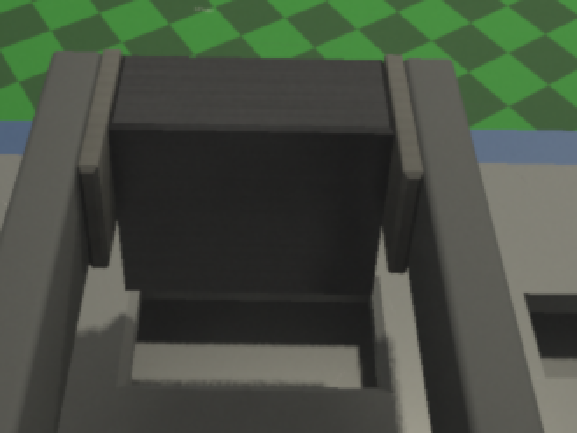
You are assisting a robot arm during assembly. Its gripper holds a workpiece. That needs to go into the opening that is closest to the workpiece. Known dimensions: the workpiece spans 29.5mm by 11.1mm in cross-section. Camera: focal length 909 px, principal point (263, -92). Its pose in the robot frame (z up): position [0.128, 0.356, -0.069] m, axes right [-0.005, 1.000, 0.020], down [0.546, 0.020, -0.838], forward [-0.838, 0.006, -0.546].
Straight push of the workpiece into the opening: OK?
Yes. It's lined up and straight, so guide it straight in.
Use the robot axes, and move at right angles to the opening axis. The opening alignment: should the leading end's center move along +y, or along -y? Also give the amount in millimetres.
1.0 mm +y
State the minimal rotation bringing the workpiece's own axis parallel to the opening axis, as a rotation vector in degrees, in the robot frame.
[0, 0, 0]
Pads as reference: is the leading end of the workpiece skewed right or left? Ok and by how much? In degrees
0 degrees
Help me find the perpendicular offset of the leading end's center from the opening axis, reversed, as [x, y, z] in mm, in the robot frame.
[-0.5, 1.0, 0.0]
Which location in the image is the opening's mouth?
(255, 328)
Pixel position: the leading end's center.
(249, 255)
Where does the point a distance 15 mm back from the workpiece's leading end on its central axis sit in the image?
(250, 173)
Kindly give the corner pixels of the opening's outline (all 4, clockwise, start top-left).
(139, 279), (371, 283), (382, 383), (126, 379)
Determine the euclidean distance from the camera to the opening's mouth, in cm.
13.5 cm
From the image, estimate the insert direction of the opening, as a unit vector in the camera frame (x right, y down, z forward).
[-0.02, 0.84, 0.55]
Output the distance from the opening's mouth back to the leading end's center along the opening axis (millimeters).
16.4
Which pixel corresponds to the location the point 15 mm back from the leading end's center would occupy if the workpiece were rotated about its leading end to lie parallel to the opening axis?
(251, 173)
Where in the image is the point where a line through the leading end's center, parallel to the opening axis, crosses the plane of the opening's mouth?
(248, 331)
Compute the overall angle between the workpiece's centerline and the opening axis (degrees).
0
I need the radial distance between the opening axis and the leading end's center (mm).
1.1
